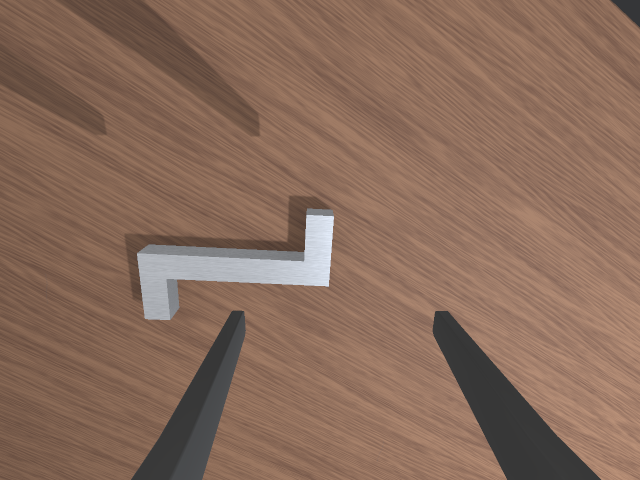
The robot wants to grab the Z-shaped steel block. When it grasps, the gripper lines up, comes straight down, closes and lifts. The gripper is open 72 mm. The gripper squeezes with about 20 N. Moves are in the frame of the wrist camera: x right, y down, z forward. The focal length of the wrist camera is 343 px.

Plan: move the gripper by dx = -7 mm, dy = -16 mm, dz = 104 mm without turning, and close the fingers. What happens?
A finger hits the Z-shaped steel block on the way in.

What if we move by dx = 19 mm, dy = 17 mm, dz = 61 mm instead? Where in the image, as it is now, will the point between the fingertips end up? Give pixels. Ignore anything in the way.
(367, 326)

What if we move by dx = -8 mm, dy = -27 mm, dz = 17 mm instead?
(319, 249)

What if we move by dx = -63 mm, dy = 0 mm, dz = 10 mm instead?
(184, 315)

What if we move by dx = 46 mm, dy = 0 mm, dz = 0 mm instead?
(460, 321)
